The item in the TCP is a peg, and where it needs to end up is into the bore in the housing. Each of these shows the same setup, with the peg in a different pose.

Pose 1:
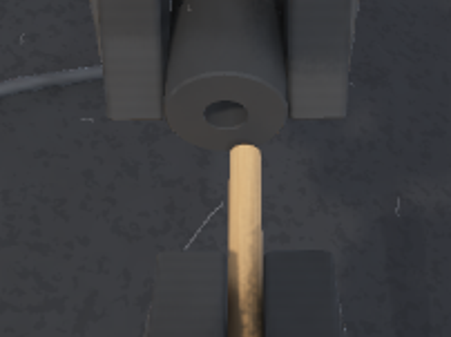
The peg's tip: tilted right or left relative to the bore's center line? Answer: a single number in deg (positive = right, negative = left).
0

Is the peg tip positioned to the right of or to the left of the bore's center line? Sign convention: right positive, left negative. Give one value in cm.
+0.29

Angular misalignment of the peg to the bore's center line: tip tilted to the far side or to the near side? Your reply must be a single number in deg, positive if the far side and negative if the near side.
0

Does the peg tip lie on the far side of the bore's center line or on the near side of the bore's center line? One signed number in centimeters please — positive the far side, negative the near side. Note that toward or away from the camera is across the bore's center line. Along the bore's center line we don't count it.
+0.58

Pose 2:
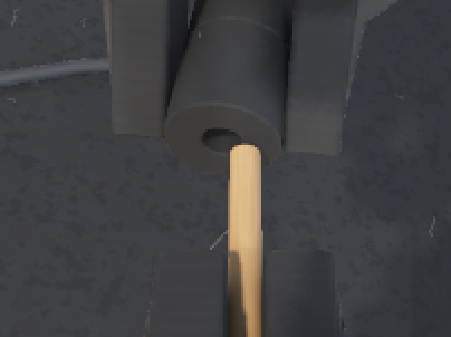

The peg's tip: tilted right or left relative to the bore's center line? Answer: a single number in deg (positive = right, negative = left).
-8

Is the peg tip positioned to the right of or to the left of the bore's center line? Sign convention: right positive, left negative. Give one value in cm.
+0.37

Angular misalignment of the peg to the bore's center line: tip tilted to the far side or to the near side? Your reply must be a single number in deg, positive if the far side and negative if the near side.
+2

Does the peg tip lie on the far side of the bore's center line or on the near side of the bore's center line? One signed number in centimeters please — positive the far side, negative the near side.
-0.07

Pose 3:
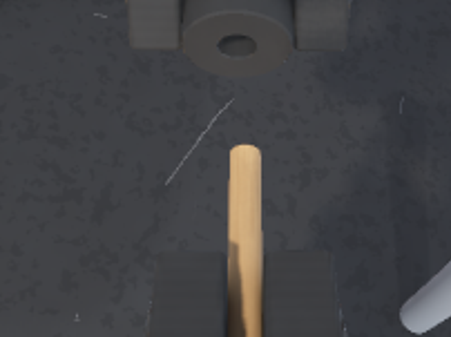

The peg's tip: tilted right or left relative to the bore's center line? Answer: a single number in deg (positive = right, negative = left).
-1

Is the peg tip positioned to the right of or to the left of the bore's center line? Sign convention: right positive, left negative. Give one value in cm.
+0.16

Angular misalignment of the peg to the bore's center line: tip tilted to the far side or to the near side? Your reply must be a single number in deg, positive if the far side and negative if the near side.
+9

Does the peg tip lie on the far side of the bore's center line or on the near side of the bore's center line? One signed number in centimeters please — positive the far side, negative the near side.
0.00

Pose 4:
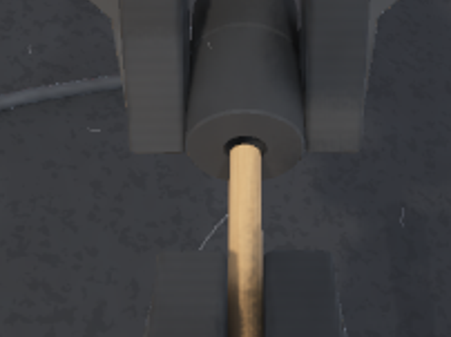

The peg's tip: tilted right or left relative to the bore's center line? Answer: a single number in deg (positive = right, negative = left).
0

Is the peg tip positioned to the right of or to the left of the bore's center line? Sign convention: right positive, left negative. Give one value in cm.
0.00

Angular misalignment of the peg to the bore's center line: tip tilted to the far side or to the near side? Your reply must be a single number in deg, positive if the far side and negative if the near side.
0

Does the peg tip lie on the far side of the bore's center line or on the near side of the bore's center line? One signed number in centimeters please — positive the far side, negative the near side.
0.00

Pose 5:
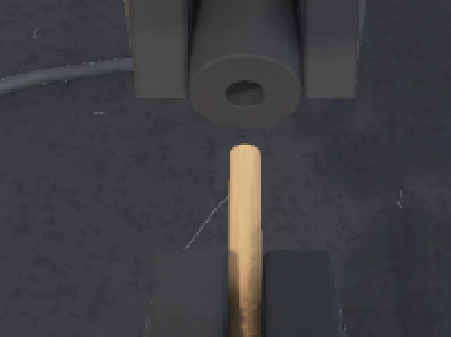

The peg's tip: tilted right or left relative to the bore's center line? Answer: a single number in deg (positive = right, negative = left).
0

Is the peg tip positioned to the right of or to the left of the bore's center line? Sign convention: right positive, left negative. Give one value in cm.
0.00

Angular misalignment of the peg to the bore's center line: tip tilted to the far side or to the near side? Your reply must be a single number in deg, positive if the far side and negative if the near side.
0

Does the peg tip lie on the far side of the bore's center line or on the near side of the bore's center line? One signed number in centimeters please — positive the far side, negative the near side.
+0.01
